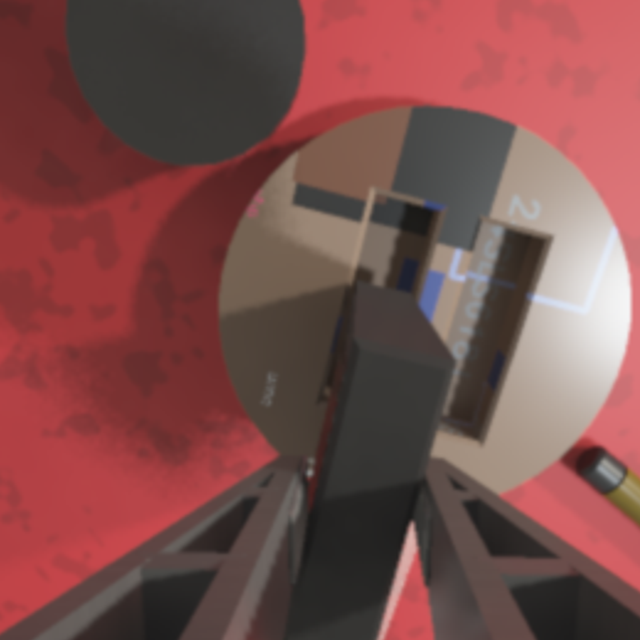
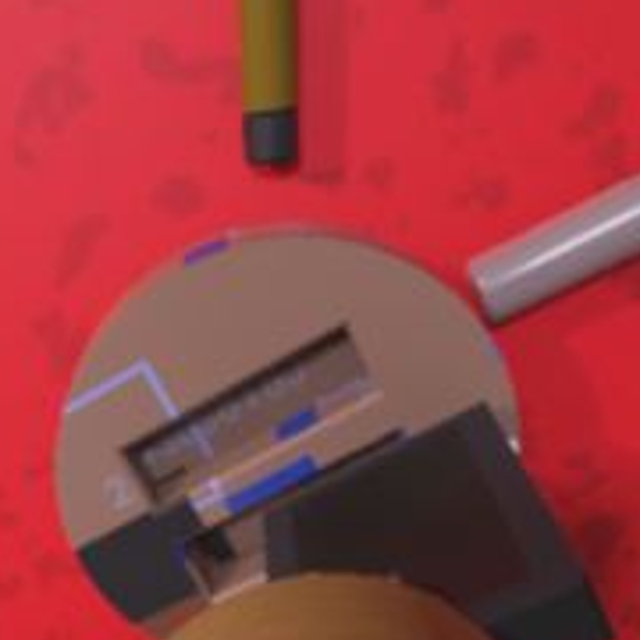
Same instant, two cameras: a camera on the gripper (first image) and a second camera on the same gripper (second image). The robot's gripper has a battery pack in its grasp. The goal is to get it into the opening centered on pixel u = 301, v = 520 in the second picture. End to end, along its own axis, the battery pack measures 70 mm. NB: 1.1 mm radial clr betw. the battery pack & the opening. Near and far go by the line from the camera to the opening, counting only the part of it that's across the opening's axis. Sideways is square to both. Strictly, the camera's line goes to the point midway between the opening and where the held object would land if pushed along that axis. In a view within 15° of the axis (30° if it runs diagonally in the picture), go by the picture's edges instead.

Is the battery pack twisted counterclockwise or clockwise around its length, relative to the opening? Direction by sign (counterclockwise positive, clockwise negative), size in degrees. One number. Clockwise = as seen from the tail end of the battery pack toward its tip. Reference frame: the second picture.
1

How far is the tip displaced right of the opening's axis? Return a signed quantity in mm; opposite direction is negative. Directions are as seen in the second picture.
17

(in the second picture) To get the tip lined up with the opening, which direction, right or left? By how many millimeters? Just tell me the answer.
17 mm left

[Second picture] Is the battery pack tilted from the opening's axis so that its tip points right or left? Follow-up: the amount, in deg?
3° right

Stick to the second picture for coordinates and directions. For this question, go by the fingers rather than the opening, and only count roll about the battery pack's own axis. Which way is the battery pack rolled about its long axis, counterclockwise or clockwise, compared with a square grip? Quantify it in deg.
13° clockwise

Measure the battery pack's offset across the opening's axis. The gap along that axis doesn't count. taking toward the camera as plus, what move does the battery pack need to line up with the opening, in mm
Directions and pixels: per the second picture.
-3 mm

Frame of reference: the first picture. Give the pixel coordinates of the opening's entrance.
(378, 311)

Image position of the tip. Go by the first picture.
(359, 385)

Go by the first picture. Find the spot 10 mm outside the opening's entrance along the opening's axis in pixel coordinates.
(378, 320)

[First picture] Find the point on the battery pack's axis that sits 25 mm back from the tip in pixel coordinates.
(359, 419)

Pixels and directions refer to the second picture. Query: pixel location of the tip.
(382, 482)

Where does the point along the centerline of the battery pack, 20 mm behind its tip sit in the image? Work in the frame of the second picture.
(394, 526)

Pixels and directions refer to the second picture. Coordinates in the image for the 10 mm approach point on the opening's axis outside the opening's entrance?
(306, 541)

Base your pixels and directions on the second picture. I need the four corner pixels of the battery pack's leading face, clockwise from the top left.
(269, 512), (480, 405), (501, 449), (292, 551)

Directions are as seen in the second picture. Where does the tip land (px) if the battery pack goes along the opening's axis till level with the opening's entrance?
(381, 479)

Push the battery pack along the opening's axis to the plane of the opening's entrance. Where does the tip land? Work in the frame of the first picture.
(359, 384)
